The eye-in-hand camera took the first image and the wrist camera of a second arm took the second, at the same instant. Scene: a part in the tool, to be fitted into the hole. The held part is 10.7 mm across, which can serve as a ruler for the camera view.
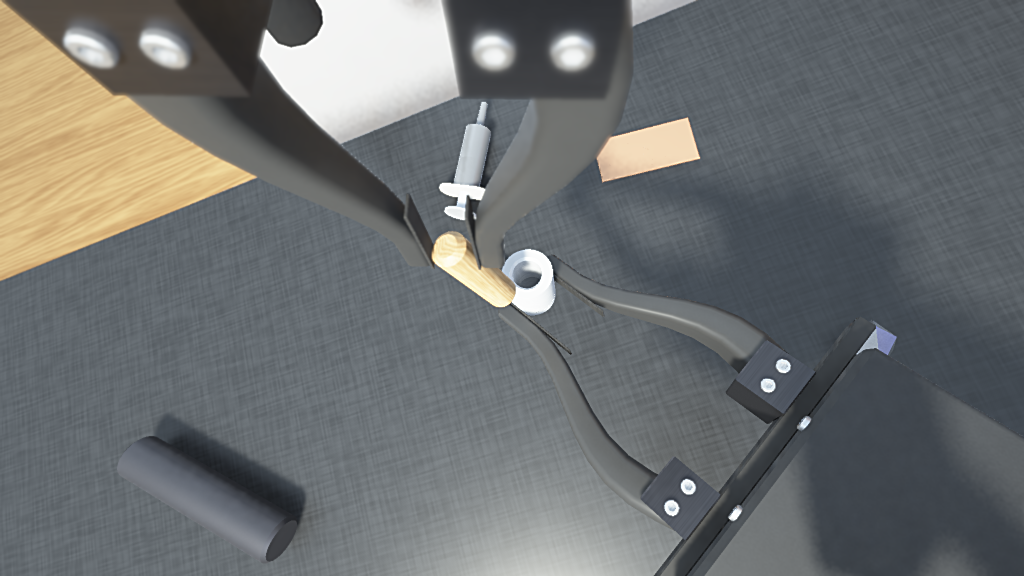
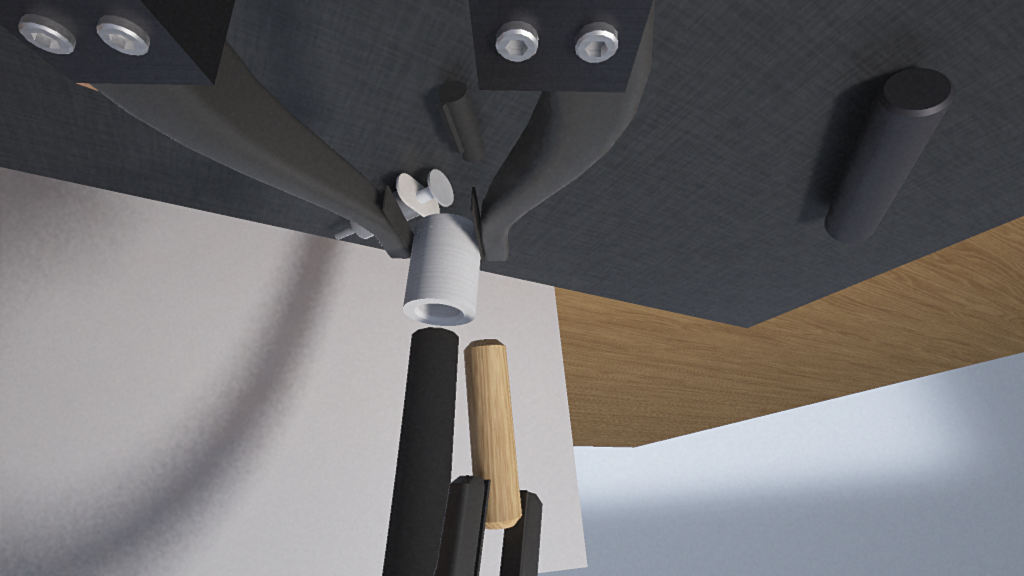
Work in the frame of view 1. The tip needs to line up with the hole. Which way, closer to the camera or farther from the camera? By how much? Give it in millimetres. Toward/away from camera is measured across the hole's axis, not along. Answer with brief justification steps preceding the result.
View 1: tip at (503,293), hole at (526,273)
View 2: tip at (484,341), hole at (439,313)
Let g be the gap along the axis, d the offset away from view 1's camera, and s the offset to the right in view 1
s ≈ -10.4 mm
In view 1 it looks -4.5 mm out along the axis: 0.35 g + 0.93 d + 0.08 s = -4.5
In view 2 it looks 5.8 mm out along the axis: 0.93 g + 0.35 d - 0.11 s = 5.8
Solving: g = 7.6 mm, d = -6.8 mm
Answer: 6.8 mm farther

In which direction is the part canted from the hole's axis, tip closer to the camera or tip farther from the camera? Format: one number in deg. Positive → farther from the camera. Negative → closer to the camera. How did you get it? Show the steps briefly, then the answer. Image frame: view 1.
Tip at (503,293)
30 mm back along its center line: (466,263)
If it were straight, that would be at (488,263)
The difference has a component of 9.2 px farther from the camera
At about 3.12 px/mm, that's 9.2 / 3.12 = 2.9 mm
Its rear end leans asin(2.9 / 30) = 6° that way, so its tip points closer to the camera
Answer: -6

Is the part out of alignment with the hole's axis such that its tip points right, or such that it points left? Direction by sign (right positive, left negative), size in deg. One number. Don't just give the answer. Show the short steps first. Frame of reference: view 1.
Tip at (503,293)
30 mm back along its center line: (466,263)
If it were straight, that would be at (488,263)
The difference has a component of 21.5 px left
At about 3.4 px/mm, that's 21.5 / 3.4 = 6.3 mm
Its rear end leans asin(6.3 / 30) = 12° that way, so its tip points right
Answer: 12
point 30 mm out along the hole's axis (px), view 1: (517,240)
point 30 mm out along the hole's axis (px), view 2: (425,431)
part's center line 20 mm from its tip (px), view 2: (491,423)
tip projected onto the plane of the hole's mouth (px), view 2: (486,313)
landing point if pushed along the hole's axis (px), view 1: (506,299)

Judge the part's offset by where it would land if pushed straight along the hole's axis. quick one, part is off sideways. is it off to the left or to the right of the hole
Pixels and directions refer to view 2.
to the right

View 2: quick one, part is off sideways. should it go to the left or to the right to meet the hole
to the left

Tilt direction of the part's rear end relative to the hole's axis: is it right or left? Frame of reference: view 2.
right

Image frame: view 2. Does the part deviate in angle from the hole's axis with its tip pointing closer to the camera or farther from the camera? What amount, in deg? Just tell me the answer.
10° closer

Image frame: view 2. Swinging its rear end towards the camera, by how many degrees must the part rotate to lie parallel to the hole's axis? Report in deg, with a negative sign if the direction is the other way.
10
